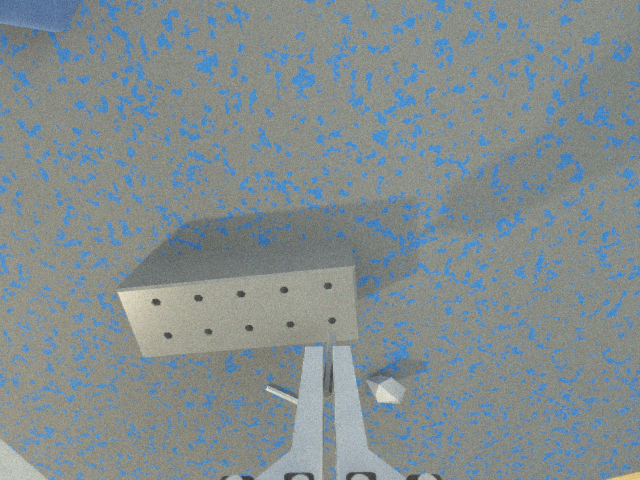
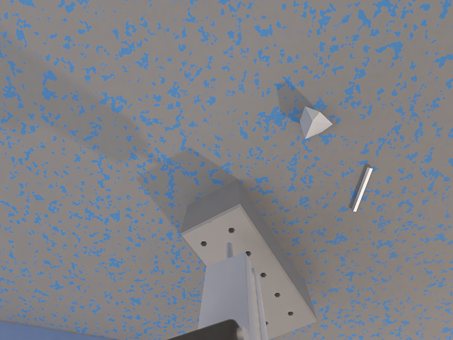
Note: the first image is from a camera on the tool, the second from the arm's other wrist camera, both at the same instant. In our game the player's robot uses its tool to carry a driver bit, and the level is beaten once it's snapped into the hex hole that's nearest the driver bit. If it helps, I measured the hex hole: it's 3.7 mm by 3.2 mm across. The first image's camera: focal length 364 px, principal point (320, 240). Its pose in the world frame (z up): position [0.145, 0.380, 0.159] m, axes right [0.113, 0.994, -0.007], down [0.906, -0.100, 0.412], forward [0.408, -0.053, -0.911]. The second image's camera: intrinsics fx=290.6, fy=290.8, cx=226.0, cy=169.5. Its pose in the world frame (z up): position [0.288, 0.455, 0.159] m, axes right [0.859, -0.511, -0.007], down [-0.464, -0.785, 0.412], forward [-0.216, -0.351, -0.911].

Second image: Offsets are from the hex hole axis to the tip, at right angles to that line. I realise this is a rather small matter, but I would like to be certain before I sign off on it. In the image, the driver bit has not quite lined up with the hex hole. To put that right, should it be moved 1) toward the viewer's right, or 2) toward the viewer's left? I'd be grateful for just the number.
1
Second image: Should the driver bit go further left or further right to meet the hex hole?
right
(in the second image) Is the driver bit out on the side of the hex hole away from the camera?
Yes
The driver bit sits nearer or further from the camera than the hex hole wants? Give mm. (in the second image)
Further, 1 mm.
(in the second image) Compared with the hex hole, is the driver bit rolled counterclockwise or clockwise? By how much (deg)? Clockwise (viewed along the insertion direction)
Unclear from this view: somewhere between 11° clockwise and 25° counterclockwise. I'd look again from closer, or from another side.
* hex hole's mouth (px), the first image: (332, 321)
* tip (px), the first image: (332, 333)
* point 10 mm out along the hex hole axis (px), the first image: (332, 336)
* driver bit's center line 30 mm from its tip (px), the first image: (326, 393)
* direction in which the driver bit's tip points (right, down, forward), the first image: [0.09, -0.42, 0.90]
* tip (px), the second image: (229, 244)
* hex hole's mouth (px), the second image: (231, 230)
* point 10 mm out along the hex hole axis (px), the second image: (231, 242)
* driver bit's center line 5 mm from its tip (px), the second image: (229, 251)
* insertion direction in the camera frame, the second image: [0.01, -0.41, 0.91]
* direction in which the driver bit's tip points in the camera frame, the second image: [-0.04, -0.47, 0.88]
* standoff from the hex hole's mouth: 10 mm
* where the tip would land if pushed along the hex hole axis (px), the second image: (229, 231)
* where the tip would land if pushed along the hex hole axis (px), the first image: (331, 318)
